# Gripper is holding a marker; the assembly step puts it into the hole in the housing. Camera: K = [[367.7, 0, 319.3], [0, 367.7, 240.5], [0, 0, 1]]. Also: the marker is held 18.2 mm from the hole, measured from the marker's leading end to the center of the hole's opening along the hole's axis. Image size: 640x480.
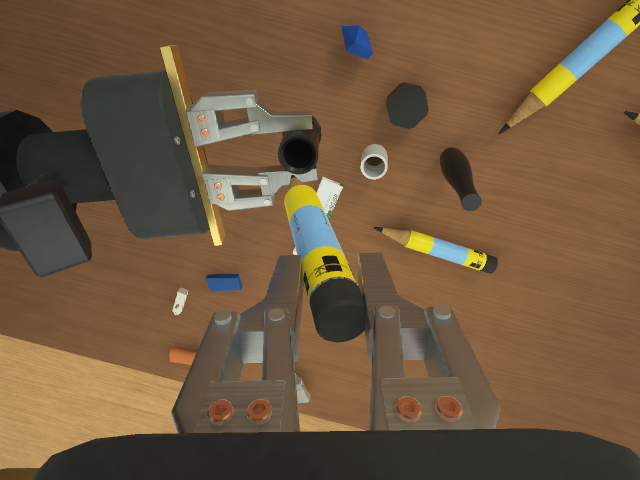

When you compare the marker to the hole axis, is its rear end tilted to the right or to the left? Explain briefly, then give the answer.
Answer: Leading end at [292, 176]
50 mm back along its center line: [306, 214]
If it were straight, that would be at [284, 216]
The difference has a component of 20.6 px to the right
At about 2.14 px/mm, that's 20.6 / 2.14 = 9.6 mm
Its rear end leans asin(9.6 / 50) = 11° that way, so its leading end points to the left
So: Right
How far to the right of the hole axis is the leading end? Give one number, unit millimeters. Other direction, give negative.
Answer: -0.8
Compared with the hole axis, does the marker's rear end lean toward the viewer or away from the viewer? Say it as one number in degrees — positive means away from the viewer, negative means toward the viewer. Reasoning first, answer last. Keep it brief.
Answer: Leading end at [292, 176]
50 mm back along its center line: [306, 214]
If it were straight, that would be at [284, 216]
The difference has a component of 4.6 px toward the viewer
At about 1.89 px/mm, that's 4.6 / 1.89 = 2.4 mm
Its rear end leans asin(2.4 / 50) = 3° that way, so its leading end points away from the viewer
So: -3
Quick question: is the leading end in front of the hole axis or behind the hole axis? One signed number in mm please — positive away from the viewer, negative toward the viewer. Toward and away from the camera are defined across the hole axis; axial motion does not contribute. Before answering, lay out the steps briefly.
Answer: Leading end at [292, 176], hole at [298, 155]
Gap along the axis ≈ 18.2 mm
Pushed straight in, it lands at [294, 165]
Its miss has a component of 10.5 px away from the viewer
Scale that way ≈ 1.55 px/mm
Offset = 10.5 / 1.55 = 6.8 mm
So: +6.8
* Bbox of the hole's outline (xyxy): [283, 140, 312, 169]
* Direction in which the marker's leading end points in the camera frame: [-0.19, -0.51, 0.84]
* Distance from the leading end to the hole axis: 6.8 mm
